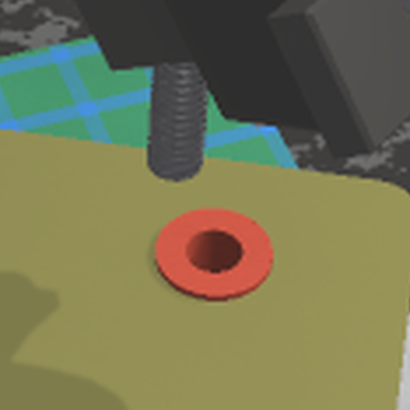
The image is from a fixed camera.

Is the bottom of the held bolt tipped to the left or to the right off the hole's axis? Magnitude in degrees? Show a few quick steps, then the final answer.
Bottom at (174, 163)
10 mm back along its center line: (178, 110)
If it were straight, that would be at (176, 112)
The difference has a component of 1.6 px to the right
At about 7.35 px/mm, that's 1.6 / 7.35 = 0.2 mm
Its tail end leans asin(0.2 / 10) = 1° that way, so its bottom points to the left
Final answer: Left, 1°
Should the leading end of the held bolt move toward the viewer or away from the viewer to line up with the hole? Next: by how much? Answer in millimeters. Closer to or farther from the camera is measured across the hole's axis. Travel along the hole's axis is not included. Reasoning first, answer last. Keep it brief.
Bottom at (174, 163), hole at (214, 251)
Gap along the axis ≈ 22.0 mm
Pushed straight in, it lands at (169, 268)
Its miss has a component of 19.7 px toward the viewer
Scale that way ≈ 5.11 px/mm
Offset = 19.7 / 5.11 = 3.9 mm
Final answer: Away, 3.9 mm
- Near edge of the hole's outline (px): (213, 272)
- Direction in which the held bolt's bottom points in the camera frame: [-0.07, 0.70, 0.71]
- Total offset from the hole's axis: 7.4 mm
